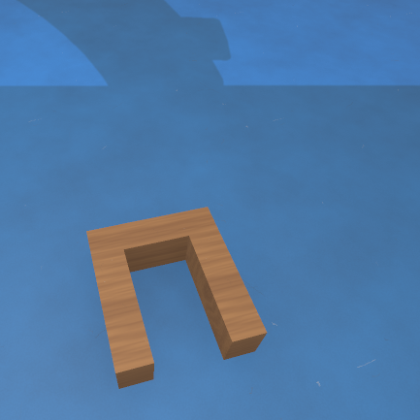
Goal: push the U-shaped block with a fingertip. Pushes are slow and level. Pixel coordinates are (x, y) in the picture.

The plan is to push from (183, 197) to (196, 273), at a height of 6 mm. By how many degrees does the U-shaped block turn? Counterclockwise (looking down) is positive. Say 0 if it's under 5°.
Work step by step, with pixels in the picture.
In the picture, it goes mostly down.
The center of mass is at (164, 279). Projected to the push's height, it's at (164, 285).
The push's line passes right of the center of mass.
Pushing down, right of the center of mass, turns it clockwise.
Answer: -26
